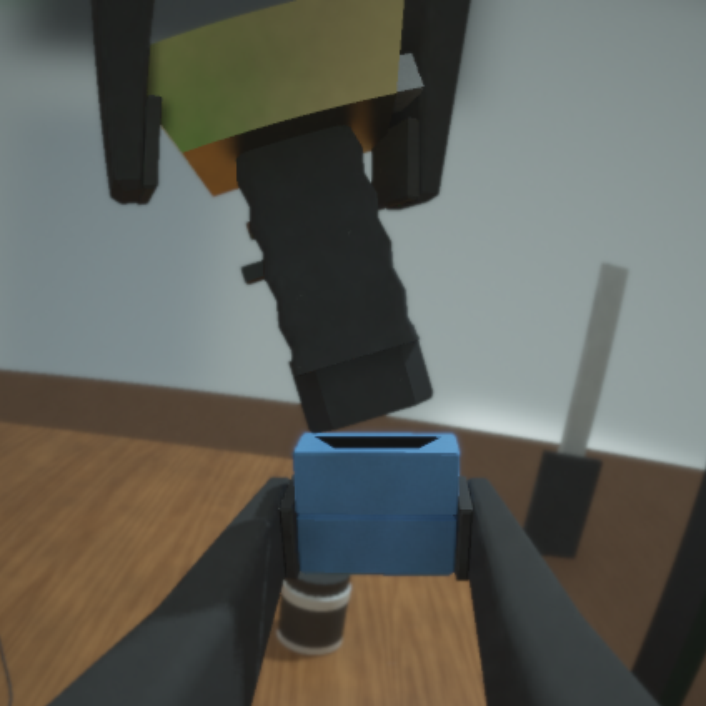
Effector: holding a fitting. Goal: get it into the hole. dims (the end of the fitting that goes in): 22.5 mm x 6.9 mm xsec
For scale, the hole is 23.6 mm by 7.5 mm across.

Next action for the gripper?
Swing the fitting's tail end 16° right and 10° closer to the camera, pivoting on its tip. Turn it 7° clockwise, as seen from its tail end. Shift the fitting 4.9 mm farther from the camera. Then push it straight in.

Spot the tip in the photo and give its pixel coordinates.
x=374, y=416

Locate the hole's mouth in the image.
x=377, y=442

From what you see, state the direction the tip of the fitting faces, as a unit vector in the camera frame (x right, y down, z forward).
[0.28, 0.94, 0.21]

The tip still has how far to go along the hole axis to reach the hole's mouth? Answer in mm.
5.9 mm

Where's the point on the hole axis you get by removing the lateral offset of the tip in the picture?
x=376, y=409

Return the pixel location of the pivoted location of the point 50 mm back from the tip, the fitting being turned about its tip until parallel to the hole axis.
x=373, y=113

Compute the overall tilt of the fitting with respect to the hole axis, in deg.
19°
